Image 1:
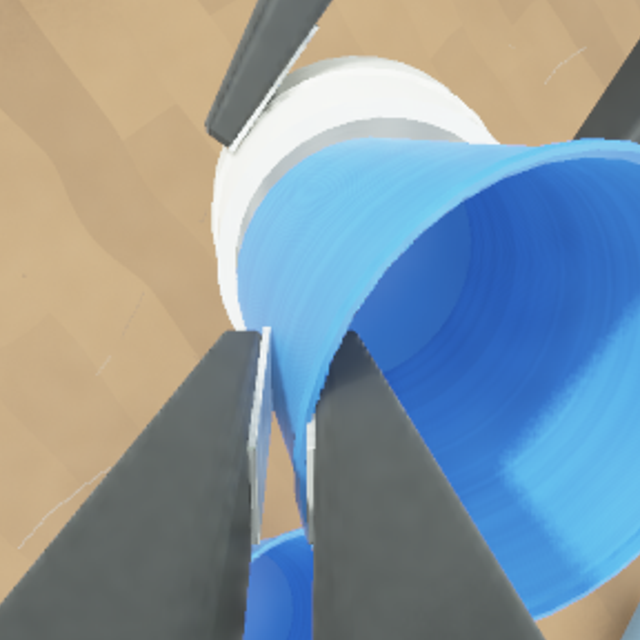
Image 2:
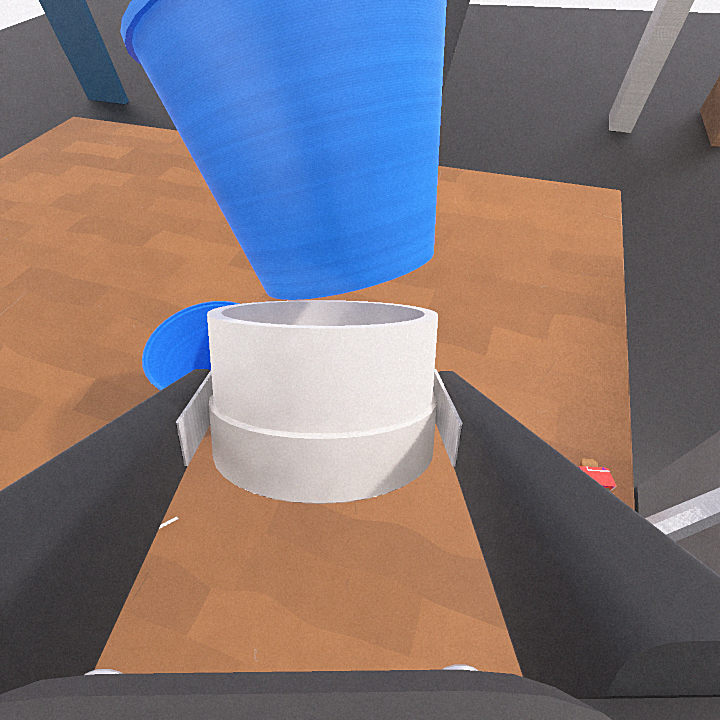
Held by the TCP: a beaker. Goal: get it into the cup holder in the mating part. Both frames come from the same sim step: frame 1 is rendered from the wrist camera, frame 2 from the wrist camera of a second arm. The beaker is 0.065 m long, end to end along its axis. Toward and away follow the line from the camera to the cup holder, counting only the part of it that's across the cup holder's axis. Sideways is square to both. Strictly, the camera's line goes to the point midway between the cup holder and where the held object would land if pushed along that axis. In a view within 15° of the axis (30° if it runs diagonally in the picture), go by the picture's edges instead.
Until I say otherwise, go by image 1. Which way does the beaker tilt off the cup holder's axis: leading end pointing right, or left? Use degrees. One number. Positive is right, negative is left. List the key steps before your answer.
Leading end at (360, 267)
50 mm back along its center line: (494, 369)
If it were straight, that would be at (402, 383)
The difference has a component of 91.8 px right
At about 6.31 px/mm, that's 91.8 / 6.31 = 14.5 mm
Its tail end leans asin(14.5 / 50) = 17° that way, so its leading end points left
Answer: -17

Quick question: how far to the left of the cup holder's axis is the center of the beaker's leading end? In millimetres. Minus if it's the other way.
+4.4

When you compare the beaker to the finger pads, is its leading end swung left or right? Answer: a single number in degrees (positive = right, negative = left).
-23

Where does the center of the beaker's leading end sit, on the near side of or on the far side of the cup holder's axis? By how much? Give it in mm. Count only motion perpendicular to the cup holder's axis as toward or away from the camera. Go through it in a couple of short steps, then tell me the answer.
Image 1: leading end at (360, 267), cup holder at (380, 261)
Image 2: leading end at (348, 269), cup holder at (324, 310)
Let g be the gap along the axis, d the offset away from image 1's camera, and s the offset to the right in image 1
s ≈ -4.4 mm
In image 1 it looks -0.5 mm out along the axis: 0.39 g + 0.92 d + 0.03 s = -0.5
In image 2 it looks 13.2 mm out along the axis: 0.99 g + 0.06 d - 0.1 s = 13.2
Solving: g = 13.3 mm, d = -6.0 mm
Answer: Near side, 6.0 mm
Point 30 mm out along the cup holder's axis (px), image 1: (404, 317)
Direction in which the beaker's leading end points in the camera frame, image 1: [-0.42, -0.38, 0.83]
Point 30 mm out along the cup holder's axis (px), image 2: (324, 212)
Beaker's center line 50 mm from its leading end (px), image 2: (306, 85)
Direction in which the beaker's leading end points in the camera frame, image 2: [0.22, 0.87, 0.43]
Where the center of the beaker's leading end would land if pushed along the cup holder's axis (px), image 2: (347, 310)
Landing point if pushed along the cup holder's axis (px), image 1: (352, 245)
